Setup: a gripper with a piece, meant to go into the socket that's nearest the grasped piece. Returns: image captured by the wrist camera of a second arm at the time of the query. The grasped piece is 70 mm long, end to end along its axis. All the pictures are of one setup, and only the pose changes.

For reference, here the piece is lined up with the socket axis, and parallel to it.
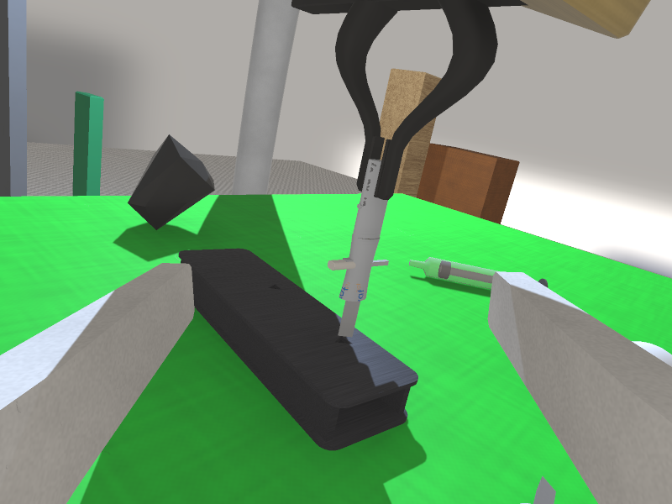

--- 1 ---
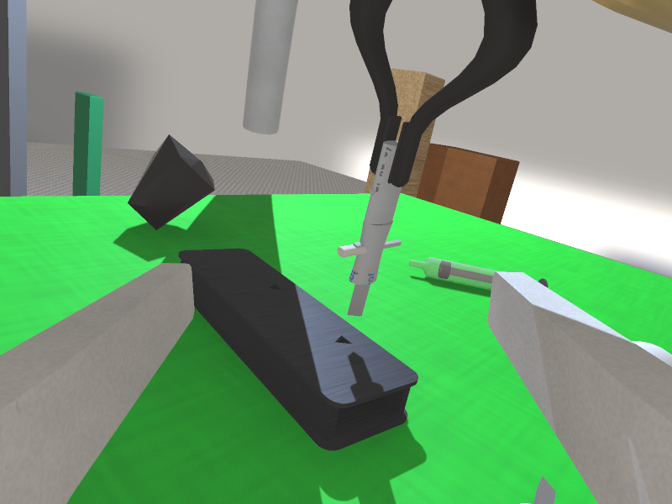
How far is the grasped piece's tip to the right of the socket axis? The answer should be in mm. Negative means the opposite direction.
1.8
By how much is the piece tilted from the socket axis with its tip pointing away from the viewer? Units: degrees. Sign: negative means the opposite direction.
11.1
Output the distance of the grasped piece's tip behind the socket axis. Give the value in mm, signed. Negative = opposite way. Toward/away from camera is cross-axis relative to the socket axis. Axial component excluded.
2.1
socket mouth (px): x=343, y=340
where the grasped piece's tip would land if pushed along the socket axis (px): x=347, y=339

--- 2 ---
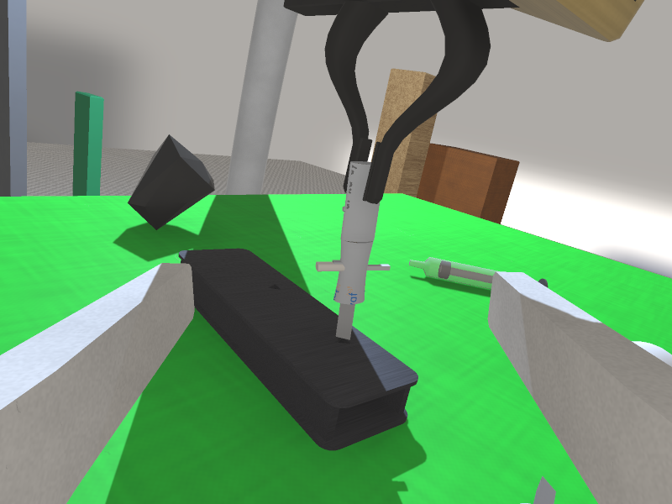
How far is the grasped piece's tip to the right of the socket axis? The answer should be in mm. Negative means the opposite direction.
-0.1
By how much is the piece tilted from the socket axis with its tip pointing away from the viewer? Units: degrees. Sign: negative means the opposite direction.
4.2
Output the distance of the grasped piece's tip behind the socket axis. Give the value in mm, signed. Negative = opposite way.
0.1
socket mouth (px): x=343, y=340
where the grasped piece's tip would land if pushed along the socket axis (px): x=342, y=340

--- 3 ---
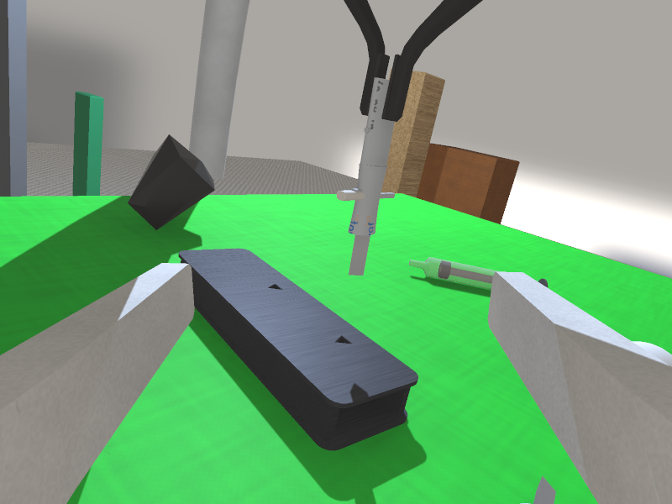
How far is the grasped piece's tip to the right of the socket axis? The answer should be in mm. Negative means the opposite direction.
-1.3
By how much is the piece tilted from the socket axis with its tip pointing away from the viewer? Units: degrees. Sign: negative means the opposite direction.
0.5
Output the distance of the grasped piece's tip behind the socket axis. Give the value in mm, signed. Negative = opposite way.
-1.6
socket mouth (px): x=343, y=340
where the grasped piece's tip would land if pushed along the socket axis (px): x=339, y=341

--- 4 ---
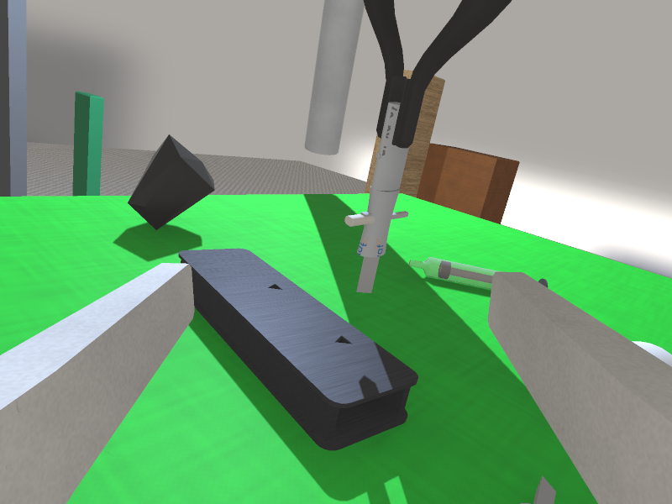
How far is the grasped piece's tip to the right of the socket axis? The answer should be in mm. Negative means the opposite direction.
3.3
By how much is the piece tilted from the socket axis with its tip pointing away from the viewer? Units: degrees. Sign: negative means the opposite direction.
8.2
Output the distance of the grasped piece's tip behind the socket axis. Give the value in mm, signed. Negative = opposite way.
-1.2
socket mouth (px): x=343, y=340
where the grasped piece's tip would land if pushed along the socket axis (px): x=350, y=343

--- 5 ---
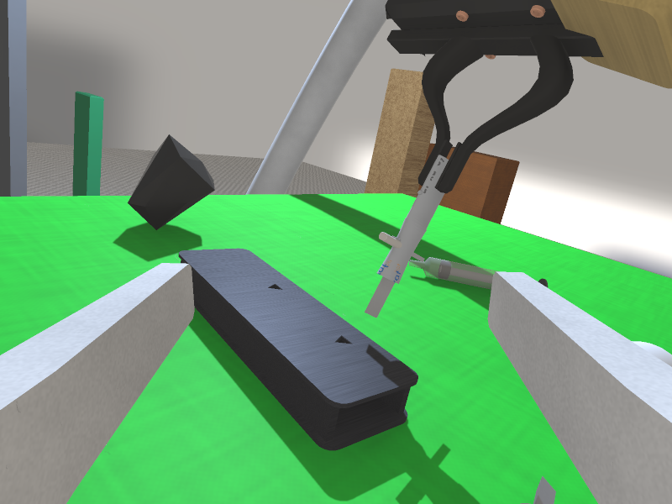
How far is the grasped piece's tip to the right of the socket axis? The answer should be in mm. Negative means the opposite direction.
8.1
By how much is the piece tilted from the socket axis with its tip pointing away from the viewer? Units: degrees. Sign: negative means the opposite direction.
-16.0
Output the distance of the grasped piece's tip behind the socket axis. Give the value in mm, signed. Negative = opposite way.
8.4
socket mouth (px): x=343, y=340
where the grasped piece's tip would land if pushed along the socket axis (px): x=364, y=336
